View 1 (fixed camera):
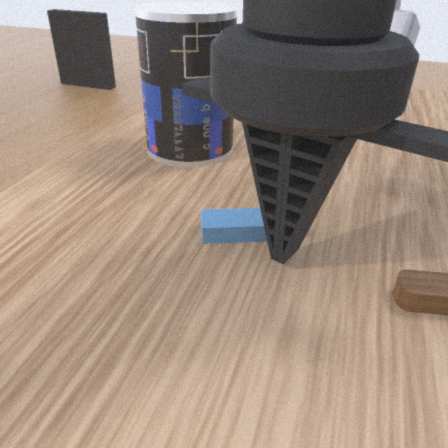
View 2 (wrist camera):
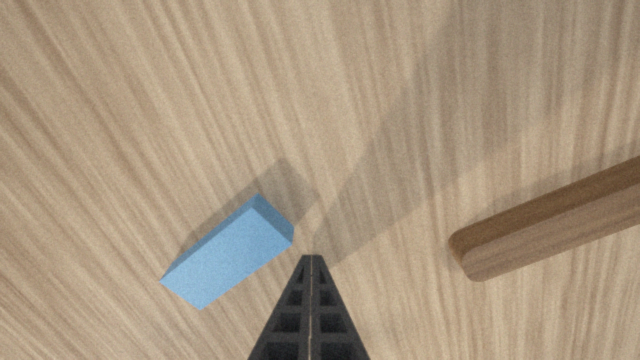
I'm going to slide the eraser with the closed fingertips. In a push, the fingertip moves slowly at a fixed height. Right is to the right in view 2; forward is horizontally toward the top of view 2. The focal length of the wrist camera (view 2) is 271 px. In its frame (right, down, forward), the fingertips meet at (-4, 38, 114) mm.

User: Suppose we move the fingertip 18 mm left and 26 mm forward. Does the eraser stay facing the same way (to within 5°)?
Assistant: No
